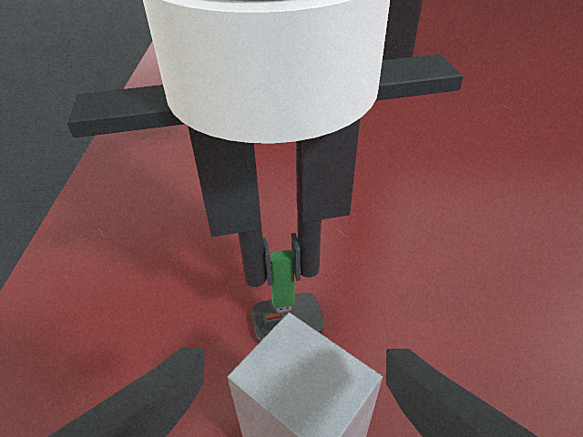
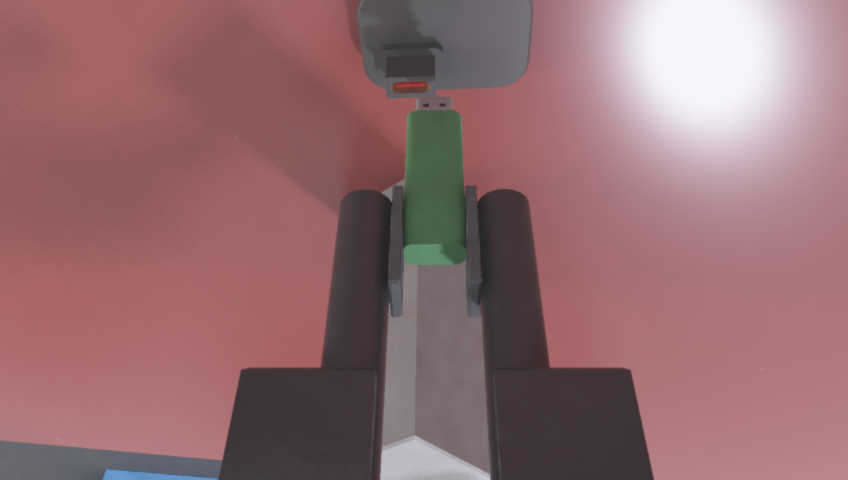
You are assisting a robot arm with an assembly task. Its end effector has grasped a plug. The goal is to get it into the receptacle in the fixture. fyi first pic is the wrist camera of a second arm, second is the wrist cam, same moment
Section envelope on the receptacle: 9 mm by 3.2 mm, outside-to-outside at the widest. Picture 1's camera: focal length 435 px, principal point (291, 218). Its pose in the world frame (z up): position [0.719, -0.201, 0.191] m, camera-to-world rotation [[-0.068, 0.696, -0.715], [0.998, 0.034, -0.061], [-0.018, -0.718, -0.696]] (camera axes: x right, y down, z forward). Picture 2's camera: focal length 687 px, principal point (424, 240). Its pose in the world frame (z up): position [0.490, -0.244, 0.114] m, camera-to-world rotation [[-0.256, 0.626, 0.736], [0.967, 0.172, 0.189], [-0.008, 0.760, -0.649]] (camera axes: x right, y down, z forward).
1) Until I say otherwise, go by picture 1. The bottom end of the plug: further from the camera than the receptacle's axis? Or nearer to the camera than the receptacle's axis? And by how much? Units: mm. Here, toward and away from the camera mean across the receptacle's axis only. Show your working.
Picture 1: tip at (284, 310), receptacle at (274, 316)
Picture 2: tip at (434, 100), receptacle at (410, 87)
Let g be the gap along the axis, d the offset away from picture 1's camera, and s the offset to the right in picture 1
s ≈ 5.4 mm
In picture 1 it looks 2.8 mm out along the axis: 0.55 g + 0.84 d - 0.02 s = 2.8
In picture 2 it looks 2.6 mm out along the axis: 0.6 g - 0.8 d + 0.06 s = 2.6
Solving: g = 4.5 mm, d = 0.5 mm
Answer: Further, 0.5 mm
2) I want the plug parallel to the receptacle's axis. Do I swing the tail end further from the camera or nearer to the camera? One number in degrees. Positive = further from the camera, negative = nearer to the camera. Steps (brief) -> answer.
If it were straight, the plug would be seen about 34° from end-on
It's seen about 34° from end-on
Its tail end leans 34 - 34 = 0°
Answer: 0
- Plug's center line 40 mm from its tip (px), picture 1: (281, 262)
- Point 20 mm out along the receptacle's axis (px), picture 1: (272, 294)
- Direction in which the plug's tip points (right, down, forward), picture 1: [0.02, 0.72, 0.70]
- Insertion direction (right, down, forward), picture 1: [0.02, 0.72, 0.70]
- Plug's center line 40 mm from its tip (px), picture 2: (434, 233)
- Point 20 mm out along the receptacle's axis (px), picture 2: (408, 145)
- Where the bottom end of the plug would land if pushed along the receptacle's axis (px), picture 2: (434, 88)
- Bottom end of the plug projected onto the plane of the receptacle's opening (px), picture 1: (284, 314)
